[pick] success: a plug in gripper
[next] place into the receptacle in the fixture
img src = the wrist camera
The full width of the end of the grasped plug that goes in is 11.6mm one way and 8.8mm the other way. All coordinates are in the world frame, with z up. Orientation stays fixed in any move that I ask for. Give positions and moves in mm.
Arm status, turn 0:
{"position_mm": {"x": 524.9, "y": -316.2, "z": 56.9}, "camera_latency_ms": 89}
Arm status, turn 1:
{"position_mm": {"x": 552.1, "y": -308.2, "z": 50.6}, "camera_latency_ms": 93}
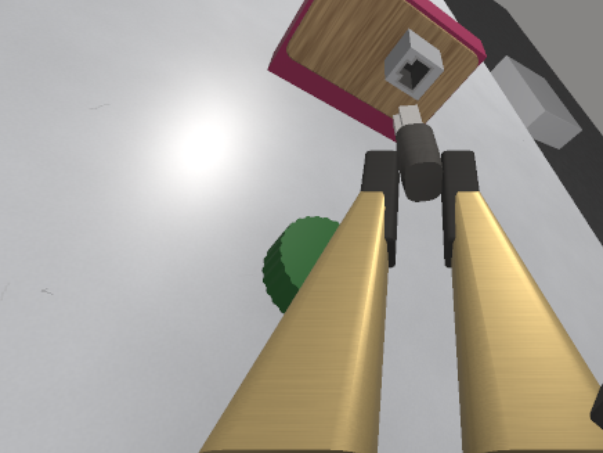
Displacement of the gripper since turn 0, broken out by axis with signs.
{"x": 27.2, "y": 8.0, "z": -6.3}

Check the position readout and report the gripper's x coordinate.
552.1

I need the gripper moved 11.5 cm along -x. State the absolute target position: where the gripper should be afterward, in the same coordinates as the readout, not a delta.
{"x": 437.1, "y": -308.2, "z": 50.6}
